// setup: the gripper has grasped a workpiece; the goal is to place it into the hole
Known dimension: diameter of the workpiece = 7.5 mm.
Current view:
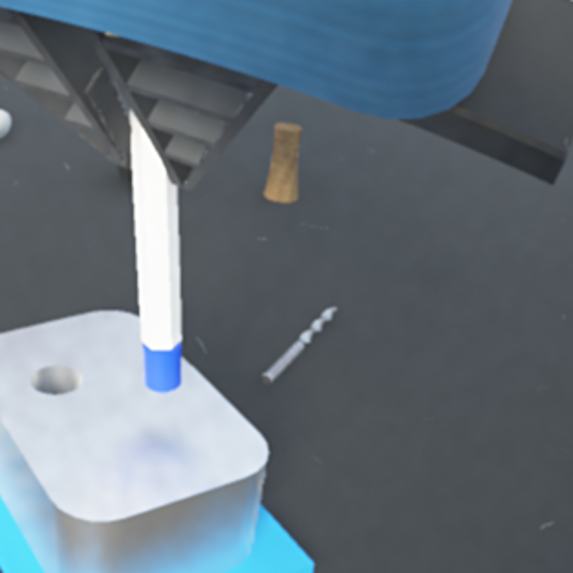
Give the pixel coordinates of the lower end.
(163, 386)

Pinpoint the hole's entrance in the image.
(56, 379)

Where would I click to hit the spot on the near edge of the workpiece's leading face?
(164, 393)

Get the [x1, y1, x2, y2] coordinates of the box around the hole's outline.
[29, 365, 82, 395]

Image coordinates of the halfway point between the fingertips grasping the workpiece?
(156, 165)

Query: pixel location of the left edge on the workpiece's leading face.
(149, 387)

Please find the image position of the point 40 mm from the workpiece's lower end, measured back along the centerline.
(155, 198)

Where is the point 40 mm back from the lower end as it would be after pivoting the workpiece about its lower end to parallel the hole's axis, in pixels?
(173, 201)

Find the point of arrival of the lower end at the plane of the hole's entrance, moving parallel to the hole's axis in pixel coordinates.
(161, 415)

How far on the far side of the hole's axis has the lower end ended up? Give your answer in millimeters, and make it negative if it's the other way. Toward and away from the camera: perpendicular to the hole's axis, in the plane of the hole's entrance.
-13

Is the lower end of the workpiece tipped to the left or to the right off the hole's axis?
right

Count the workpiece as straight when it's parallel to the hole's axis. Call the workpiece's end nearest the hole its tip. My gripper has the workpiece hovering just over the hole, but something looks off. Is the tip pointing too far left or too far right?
Too far right.

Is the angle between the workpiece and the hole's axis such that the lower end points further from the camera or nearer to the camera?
nearer

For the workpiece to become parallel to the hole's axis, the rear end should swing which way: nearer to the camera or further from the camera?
nearer
